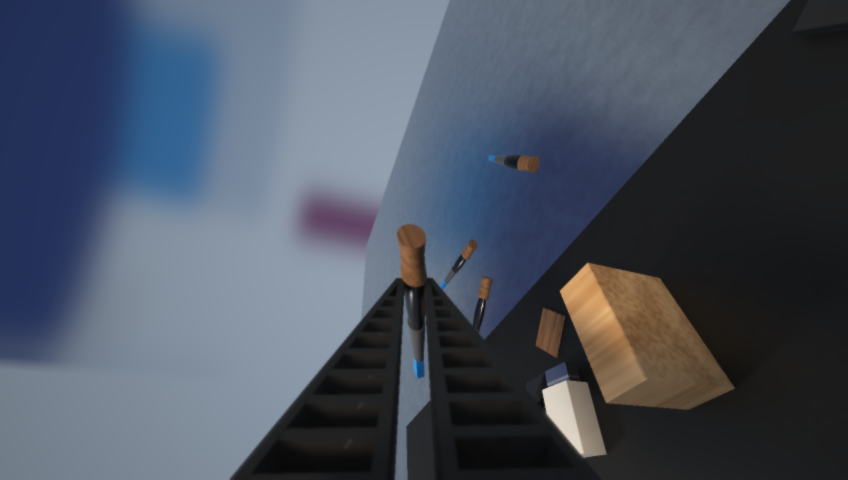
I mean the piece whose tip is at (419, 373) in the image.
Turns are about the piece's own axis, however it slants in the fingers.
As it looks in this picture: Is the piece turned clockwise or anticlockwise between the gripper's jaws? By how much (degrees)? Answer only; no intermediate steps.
17° anticlockwise
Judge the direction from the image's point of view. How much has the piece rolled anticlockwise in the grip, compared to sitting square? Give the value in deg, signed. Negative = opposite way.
17
